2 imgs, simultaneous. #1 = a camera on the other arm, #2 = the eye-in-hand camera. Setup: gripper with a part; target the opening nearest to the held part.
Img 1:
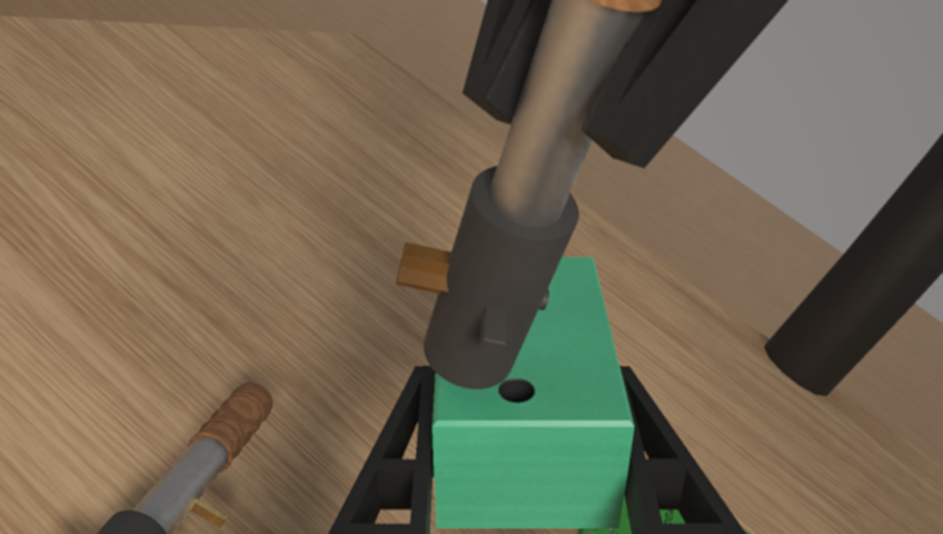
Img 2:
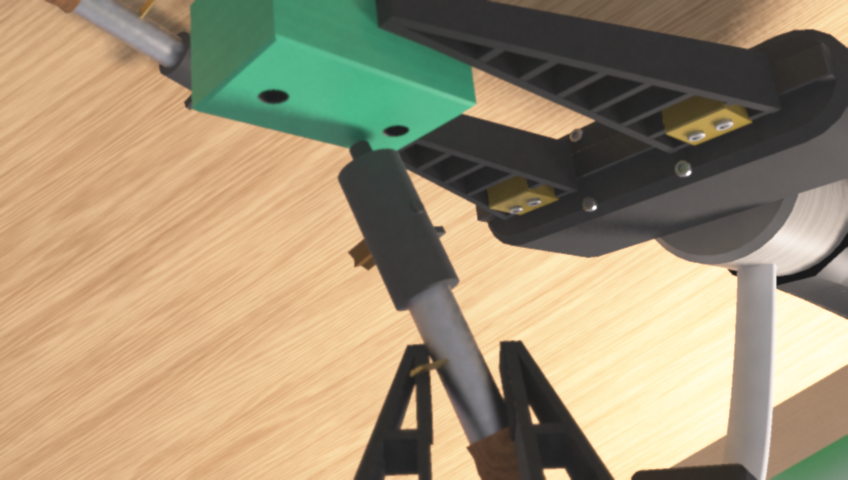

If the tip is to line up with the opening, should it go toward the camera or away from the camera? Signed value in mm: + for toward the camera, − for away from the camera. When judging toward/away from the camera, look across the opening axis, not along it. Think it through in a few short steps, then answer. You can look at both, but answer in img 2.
Img 2: tip at (358, 146), opening at (395, 131)
Img 1: tip at (461, 371), opening at (516, 390)
Let g be the gap along the axis, d the offset away from img 2's camera, and s the offset to the right in img 2
s ≈ -8.8 mm
In img 2 it looks 2.7 mm out along the axis: 0.91 g + 0.42 d + 0.01 s = 2.7
In img 1 it looks 2.6 mm out along the axis: 0.75 g - 0.47 d - 0.47 s = 2.6
Solving: g = 0.9 mm, d = 4.7 mm
Final answer: 4.7
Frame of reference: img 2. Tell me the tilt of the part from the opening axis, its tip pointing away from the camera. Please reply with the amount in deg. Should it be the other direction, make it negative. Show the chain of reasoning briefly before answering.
If it were straight, the part would be seen about 66° from end-on
It's seen about 64° from end-on
Its back end leans 66 - 64 = 2° toward the camera, so its tip points away from the camera
Final answer: 2
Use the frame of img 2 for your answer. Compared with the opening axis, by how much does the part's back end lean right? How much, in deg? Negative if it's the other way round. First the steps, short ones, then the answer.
Tip at (358, 146)
50 mm back along its center line: (449, 340)
If it were straight, that would be at (377, 361)
The difference has a component of 72.7 px right
At about 4.68 px/mm, that's 72.7 / 4.68 = 15.5 mm
Its back end leans asin(15.5 / 50) = 18° that way, so its tip points left
Final answer: 18
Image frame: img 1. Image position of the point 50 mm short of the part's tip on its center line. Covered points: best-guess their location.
(549, 137)
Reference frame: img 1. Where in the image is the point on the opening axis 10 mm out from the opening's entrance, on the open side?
(518, 342)
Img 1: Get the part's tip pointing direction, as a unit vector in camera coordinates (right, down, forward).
[-0.23, 0.69, 0.69]
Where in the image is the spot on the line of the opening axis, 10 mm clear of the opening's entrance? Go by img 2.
(400, 171)
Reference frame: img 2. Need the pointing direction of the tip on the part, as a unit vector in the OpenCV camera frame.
[-0.41, -0.86, 0.29]
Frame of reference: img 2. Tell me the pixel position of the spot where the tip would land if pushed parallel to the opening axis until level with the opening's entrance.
(358, 143)
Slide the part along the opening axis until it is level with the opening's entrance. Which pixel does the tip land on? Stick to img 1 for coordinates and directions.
(461, 376)
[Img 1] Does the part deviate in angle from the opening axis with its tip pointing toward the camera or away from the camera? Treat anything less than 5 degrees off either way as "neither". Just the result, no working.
Away
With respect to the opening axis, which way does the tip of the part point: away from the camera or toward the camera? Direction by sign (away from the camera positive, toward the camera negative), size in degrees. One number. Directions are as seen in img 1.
12
